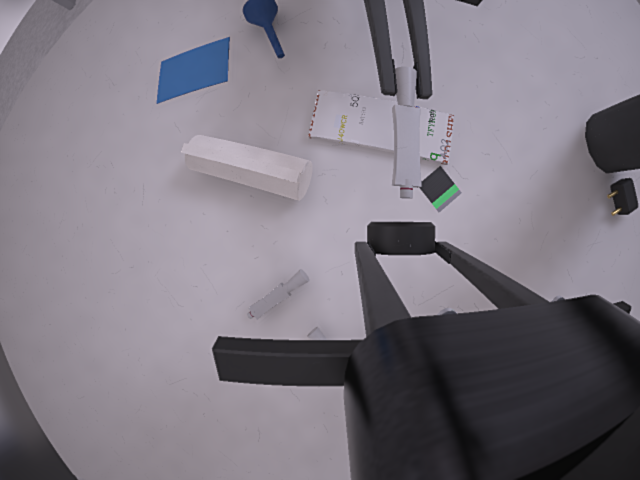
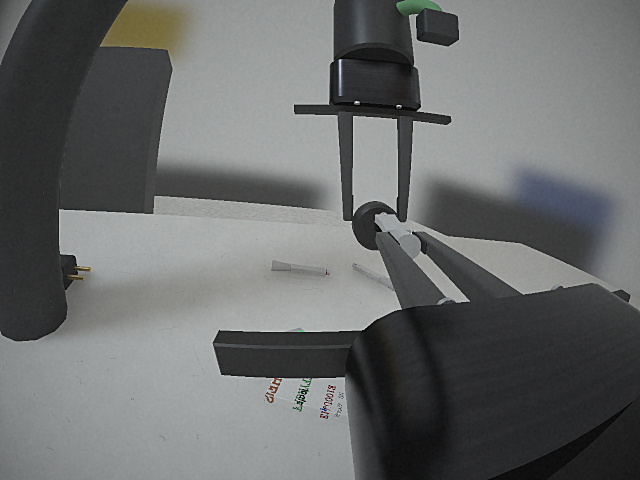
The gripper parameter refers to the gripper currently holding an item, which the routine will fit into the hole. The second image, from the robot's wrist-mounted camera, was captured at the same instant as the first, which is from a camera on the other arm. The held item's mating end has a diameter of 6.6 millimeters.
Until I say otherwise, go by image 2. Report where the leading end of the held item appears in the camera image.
[383, 216]
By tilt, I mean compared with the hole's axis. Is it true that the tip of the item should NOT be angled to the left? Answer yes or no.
no
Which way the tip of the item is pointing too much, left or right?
It points too much to the right.
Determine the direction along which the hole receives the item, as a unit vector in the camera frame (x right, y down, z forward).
[-0.01, -0.29, 0.96]
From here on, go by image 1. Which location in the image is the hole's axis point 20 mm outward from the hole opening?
[399, 184]
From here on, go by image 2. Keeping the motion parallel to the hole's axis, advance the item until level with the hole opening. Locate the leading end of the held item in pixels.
[380, 213]
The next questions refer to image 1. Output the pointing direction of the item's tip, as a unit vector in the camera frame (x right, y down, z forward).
[-0.04, 1.00, 0.07]
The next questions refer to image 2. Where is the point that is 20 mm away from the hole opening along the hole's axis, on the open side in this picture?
[385, 234]
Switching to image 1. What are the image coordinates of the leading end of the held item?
[406, 198]
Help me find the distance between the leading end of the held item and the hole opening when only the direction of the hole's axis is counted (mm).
11.8 mm
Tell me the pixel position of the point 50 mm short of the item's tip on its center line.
[405, 104]
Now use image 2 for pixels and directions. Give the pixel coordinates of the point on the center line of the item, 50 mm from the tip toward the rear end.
[399, 236]
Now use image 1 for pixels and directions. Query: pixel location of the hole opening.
[399, 221]
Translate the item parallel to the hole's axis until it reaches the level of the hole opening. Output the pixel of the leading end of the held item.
[406, 221]
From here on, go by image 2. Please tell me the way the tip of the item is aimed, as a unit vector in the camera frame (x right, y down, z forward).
[0.04, -0.29, 0.96]
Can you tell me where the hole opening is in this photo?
[379, 227]
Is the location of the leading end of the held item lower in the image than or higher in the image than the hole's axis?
Higher
